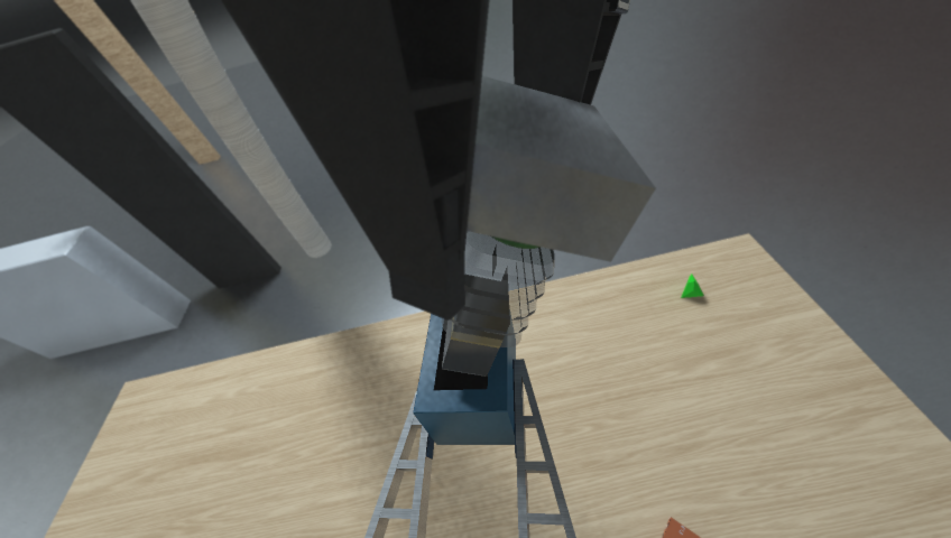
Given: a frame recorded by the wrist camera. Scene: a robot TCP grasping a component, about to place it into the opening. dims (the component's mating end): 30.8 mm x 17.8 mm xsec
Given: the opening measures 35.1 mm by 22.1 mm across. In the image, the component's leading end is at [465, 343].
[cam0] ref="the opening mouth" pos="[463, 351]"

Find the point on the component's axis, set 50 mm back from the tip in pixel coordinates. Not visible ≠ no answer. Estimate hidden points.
[497, 250]
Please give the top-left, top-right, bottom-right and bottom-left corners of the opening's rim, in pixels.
[443, 319], [490, 316], [487, 389], [433, 390]
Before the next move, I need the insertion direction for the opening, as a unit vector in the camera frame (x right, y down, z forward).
[0.18, 0.68, 0.71]
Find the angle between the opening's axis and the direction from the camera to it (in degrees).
33°
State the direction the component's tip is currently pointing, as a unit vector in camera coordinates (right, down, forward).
[-0.23, 0.74, 0.63]
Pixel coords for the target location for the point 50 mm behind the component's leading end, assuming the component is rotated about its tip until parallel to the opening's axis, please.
[434, 259]
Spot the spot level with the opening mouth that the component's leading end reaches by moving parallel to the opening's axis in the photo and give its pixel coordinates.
[468, 350]
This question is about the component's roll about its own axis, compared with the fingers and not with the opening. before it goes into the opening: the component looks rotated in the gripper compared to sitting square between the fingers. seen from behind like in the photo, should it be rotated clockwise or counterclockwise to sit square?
clockwise
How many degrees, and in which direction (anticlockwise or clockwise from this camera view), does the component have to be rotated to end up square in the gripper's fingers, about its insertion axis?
29°, clockwise
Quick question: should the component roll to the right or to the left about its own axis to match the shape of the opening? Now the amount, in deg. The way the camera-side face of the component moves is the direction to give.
left, 1°
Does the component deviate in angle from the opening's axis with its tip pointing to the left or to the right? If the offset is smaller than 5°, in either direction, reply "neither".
left
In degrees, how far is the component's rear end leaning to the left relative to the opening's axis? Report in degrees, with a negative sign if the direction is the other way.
-24
